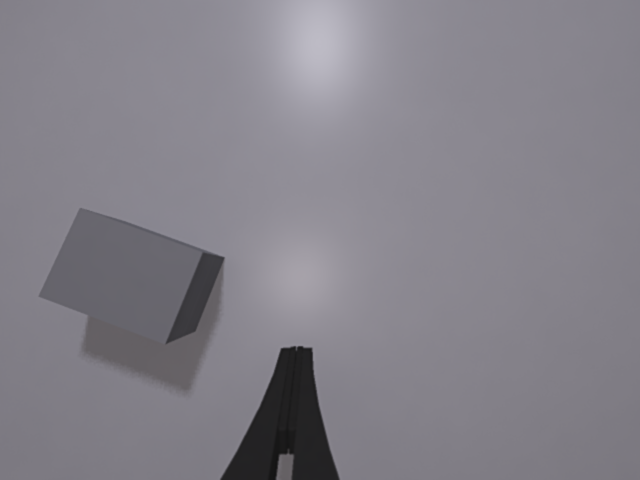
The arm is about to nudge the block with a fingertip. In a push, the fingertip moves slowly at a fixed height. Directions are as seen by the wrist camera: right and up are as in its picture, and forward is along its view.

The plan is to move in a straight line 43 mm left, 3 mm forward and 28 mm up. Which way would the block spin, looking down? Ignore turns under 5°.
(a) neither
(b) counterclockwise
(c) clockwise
b
